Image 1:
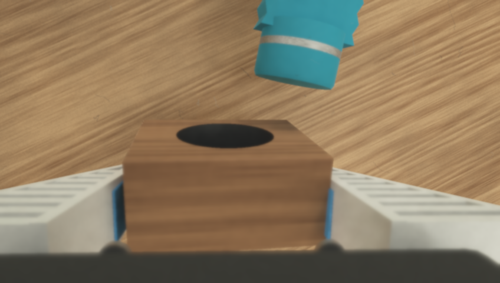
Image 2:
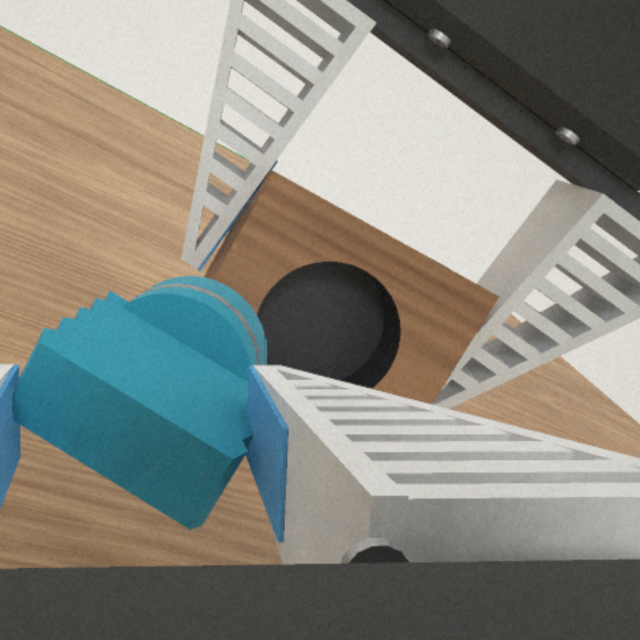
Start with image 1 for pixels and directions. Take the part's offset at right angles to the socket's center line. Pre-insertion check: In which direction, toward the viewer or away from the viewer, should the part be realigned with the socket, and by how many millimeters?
Toward the viewer, 18 mm
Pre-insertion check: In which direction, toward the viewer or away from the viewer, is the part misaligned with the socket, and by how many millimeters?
Away from the viewer, 18 mm
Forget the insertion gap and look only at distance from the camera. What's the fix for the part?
Move it toward the camera.
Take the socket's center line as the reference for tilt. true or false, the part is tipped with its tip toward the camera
true
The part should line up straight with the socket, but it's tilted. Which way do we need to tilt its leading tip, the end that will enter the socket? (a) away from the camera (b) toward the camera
a
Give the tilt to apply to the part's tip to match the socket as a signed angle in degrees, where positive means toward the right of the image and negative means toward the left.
+9°
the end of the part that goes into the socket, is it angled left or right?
left
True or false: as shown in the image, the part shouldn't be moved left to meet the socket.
False
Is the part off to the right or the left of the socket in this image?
The right
